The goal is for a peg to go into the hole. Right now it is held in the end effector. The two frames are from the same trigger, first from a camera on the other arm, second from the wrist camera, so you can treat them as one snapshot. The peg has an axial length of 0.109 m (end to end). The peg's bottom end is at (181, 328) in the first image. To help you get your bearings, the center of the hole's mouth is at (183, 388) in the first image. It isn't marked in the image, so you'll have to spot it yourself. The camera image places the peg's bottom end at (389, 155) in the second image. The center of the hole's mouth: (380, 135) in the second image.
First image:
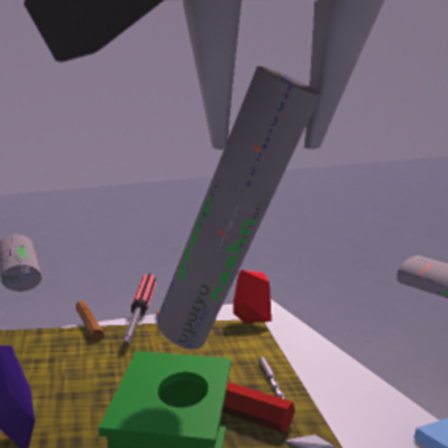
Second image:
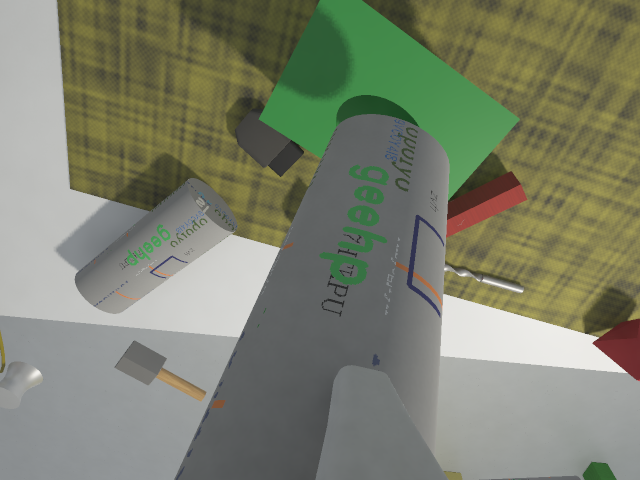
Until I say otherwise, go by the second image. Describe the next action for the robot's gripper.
Tilt the peg's back end 11° right and 17° toward the top of the picture, pivoting on its tip. Roll it 13° clockwise, as seen from its back end. Shift the peg 0.7 mm left and 1.7 mm toward the bottom of the picture. Then guide it straight in.
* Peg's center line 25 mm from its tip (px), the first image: (201, 281)
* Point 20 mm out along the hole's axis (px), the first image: (184, 352)
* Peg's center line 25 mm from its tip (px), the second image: (377, 206)
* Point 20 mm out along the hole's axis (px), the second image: (384, 149)
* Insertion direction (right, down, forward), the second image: [0.08, -0.49, 0.87]
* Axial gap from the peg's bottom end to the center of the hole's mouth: 32.9 mm
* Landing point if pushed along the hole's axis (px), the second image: (382, 130)
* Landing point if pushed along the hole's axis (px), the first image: (179, 388)

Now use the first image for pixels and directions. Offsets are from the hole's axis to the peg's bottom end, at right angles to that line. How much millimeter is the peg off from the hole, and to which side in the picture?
1.8 mm to the left

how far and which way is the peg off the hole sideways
1.8 mm left

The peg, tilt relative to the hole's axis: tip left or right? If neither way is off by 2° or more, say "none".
Left

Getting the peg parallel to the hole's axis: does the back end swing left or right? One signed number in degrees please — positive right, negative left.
-20

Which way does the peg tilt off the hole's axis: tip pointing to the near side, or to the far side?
Far side

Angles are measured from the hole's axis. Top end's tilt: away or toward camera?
toward
